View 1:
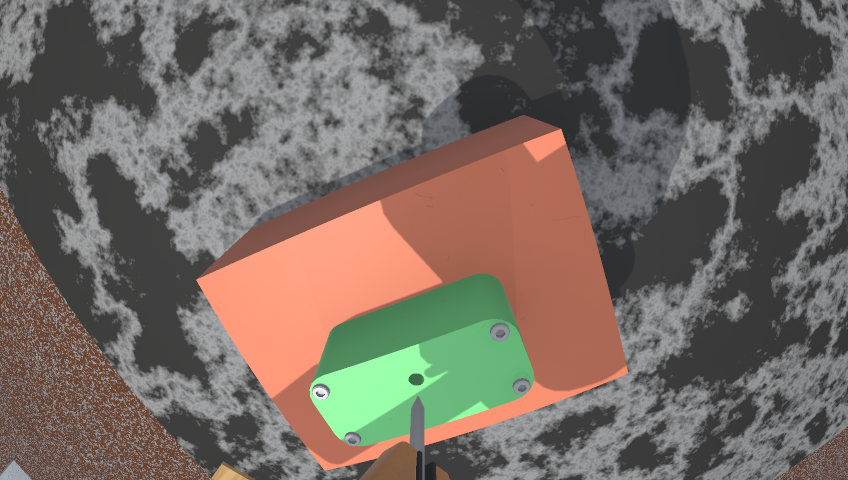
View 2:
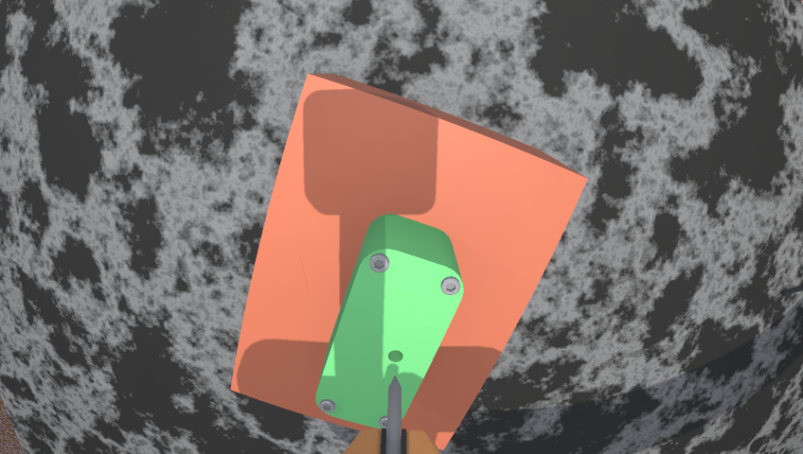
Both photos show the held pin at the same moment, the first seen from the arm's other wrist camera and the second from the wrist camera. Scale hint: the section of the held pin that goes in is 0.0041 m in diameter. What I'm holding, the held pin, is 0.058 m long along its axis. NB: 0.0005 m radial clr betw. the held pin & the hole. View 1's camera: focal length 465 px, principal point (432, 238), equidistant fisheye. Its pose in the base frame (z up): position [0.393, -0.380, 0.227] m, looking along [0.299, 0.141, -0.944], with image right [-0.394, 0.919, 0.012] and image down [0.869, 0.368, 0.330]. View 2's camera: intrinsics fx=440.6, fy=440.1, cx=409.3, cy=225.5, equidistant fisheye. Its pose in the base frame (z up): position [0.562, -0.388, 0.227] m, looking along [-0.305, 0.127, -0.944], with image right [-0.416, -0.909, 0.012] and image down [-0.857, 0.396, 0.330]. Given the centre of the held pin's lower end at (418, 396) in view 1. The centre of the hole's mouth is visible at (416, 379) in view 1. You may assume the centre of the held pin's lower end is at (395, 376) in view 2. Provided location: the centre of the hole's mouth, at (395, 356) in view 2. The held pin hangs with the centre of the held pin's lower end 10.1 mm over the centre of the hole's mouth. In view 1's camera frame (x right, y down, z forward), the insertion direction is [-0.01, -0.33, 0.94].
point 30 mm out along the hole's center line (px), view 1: (414, 442)
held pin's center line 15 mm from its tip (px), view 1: (417, 429)
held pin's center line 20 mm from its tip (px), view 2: (394, 418)
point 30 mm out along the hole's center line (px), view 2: (394, 415)
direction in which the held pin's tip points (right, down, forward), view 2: [-0.01, -0.33, 0.94]
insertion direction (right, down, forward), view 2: [-0.01, -0.33, 0.94]
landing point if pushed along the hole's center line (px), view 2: (395, 358)
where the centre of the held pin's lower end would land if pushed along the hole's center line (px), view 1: (418, 377)
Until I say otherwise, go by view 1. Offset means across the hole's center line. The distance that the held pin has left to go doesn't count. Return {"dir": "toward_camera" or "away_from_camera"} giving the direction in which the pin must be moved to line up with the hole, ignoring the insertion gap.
{"dir": "away_from_camera"}
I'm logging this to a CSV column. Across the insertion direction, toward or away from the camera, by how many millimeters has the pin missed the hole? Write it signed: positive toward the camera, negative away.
0.7
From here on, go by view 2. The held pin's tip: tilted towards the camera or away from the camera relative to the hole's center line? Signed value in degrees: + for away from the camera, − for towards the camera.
0
